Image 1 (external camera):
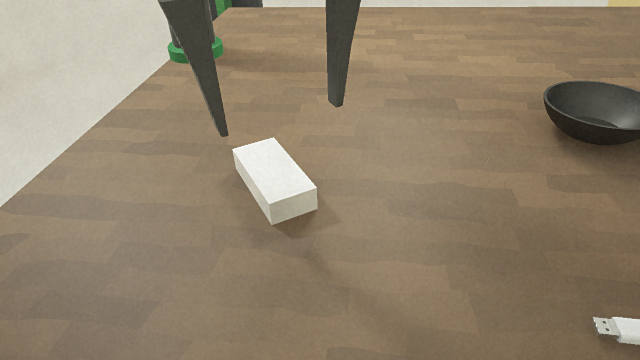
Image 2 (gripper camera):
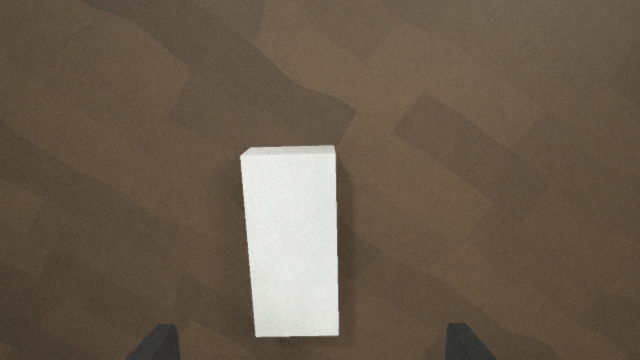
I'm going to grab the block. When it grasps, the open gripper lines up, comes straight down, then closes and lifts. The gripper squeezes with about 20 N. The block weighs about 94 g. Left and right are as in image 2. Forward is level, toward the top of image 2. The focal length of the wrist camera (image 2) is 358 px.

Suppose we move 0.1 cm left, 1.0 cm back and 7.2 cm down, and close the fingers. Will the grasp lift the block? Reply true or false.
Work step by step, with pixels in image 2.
Open fingertips: (228, 270) and (400, 268)
Their height above the table: 0.6 cm
Way in: clear.
The fingers overlap it by 1.8 cm from their tips.
Width at the pads: 4.5 cm
Once gripped, the pads press on it head-on.
Weight: about 94 g
Center of mass: (294, 241), 2.0 cm horizontally from the middle of where it's gripped
The pads can hold that.
Answer: true
